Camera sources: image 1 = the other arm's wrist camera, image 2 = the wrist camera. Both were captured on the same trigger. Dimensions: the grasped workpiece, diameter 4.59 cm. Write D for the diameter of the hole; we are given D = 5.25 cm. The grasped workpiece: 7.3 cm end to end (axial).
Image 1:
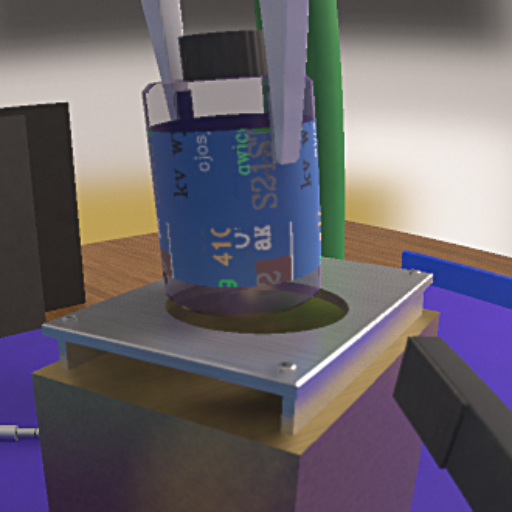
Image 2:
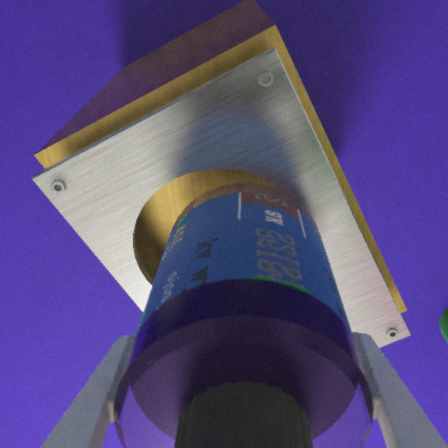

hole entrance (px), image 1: [256, 303]
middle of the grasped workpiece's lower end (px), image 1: [243, 289]
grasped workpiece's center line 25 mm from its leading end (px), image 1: [237, 206]
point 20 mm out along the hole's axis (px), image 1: [256, 233]
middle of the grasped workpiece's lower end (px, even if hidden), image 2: [245, 250]
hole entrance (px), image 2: [220, 246]
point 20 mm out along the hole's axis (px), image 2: [219, 289]
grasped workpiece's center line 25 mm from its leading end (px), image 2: [244, 301]
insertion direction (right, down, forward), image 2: [-0.05, -0.44, 0.90]
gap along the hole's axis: 2 mm
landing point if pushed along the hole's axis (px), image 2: [245, 246]
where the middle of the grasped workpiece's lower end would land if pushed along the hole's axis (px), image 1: [243, 296]
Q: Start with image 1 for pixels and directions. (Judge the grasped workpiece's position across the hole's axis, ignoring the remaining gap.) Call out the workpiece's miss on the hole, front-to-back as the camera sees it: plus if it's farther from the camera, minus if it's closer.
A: +7 mm
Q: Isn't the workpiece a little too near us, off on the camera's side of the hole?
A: No
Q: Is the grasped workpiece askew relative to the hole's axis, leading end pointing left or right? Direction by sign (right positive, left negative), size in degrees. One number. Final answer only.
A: 2
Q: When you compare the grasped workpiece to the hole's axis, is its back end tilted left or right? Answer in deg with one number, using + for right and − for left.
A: -2
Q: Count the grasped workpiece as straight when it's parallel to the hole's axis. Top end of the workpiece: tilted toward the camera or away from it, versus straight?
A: Toward
